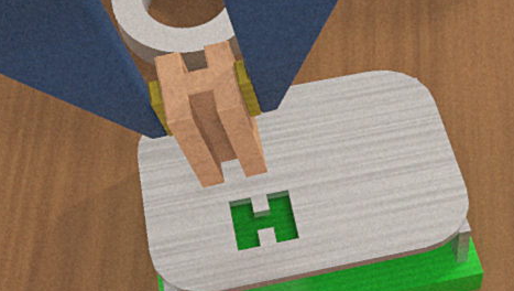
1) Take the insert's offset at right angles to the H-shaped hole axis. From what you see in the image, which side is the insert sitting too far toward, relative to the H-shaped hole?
The left
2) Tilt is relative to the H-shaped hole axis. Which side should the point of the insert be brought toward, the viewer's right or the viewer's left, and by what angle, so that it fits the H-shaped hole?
The viewer's left, 5°
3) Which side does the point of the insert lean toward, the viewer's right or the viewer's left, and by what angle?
The viewer's right, 5°
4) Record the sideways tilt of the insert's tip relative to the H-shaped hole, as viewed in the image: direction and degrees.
Right, 5°
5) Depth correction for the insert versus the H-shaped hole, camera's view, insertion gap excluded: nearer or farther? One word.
farther
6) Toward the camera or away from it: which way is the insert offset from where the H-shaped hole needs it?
Toward
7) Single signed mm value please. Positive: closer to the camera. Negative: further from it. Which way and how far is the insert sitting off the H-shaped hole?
2.0
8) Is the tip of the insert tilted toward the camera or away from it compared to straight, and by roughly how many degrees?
Away from the camera, 15°
